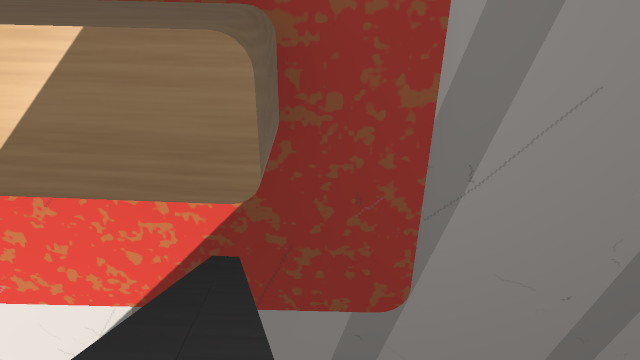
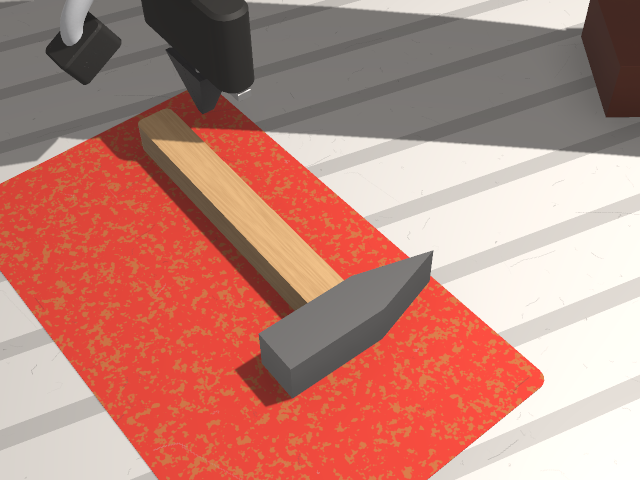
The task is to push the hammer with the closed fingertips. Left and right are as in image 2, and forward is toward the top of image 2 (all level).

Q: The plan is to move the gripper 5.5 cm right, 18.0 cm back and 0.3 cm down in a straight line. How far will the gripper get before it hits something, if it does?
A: About 4.9 cm
